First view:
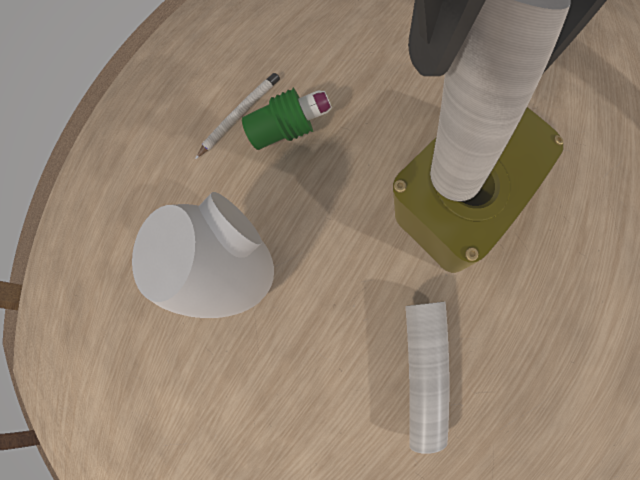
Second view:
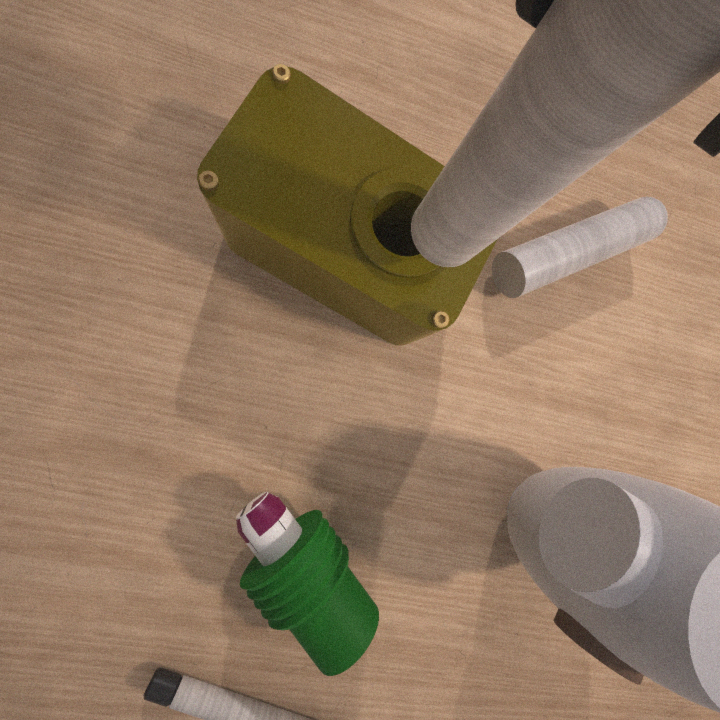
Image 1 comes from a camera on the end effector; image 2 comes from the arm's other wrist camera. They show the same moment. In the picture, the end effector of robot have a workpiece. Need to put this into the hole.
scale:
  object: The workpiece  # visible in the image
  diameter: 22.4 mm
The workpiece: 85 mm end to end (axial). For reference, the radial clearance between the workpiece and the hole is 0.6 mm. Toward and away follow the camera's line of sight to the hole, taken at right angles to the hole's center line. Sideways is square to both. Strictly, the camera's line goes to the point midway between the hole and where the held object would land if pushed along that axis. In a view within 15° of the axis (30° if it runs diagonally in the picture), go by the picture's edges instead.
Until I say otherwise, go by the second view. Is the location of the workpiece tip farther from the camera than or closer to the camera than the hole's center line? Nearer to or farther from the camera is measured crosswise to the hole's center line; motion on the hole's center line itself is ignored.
Closer
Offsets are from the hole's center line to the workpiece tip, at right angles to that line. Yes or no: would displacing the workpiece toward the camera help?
No
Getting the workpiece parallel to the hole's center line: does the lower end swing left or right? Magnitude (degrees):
0 degrees
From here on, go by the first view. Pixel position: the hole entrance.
(473, 180)
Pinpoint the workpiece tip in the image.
(456, 175)
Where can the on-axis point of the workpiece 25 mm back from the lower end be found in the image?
(468, 143)
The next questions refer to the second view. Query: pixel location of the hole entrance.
(406, 220)
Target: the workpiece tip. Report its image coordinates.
(446, 231)
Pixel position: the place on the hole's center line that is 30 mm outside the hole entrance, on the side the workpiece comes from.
(441, 167)
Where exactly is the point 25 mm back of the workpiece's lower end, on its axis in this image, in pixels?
(490, 184)
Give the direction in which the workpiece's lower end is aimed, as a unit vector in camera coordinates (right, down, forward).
[-0.17, 0.08, 0.98]
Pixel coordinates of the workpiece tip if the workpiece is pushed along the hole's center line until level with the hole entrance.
(428, 250)
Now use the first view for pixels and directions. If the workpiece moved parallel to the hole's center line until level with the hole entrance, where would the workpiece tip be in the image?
(451, 189)
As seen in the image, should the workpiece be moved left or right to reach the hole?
Right
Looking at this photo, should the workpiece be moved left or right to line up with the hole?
It should be moved right.
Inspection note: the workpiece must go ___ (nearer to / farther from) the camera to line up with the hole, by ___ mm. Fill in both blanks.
Farther from, 9.8 mm
